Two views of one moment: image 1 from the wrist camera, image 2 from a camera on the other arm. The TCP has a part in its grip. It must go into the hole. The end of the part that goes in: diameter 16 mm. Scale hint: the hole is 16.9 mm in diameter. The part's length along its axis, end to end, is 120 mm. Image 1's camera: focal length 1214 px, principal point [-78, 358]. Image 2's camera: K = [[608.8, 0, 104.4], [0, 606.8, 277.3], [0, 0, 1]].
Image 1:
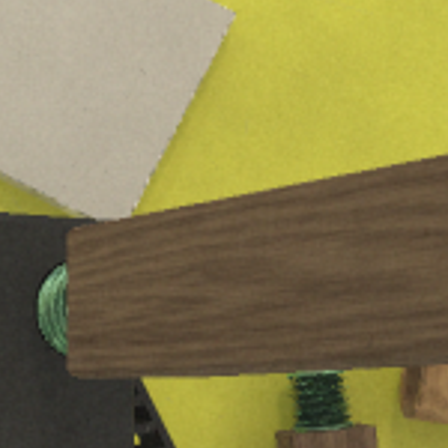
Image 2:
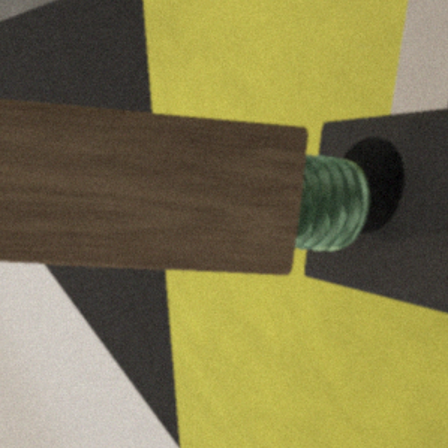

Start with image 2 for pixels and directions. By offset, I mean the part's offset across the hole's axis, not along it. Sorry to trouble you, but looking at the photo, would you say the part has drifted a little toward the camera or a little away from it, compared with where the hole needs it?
toward

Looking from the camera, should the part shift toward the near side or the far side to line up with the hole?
Far side

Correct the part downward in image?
No

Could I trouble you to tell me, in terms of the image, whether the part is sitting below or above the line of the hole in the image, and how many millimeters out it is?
Below, 3.6 mm

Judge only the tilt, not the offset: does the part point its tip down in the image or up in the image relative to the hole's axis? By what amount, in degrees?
0°
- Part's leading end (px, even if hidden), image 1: [77, 310]
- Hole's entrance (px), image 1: [78, 309]
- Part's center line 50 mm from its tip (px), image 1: [281, 286]
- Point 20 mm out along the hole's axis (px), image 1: [145, 301]
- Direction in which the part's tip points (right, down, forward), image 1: [-0.39, 0.02, 0.92]
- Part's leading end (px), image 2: [338, 205]
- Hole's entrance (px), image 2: [366, 185]
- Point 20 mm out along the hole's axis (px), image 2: [267, 177]
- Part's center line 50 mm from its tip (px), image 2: [53, 185]
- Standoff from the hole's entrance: 6.0 mm
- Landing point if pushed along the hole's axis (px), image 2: [366, 206]
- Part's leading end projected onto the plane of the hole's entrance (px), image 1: [59, 312]

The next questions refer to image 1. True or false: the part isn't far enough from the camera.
True

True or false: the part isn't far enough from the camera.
True
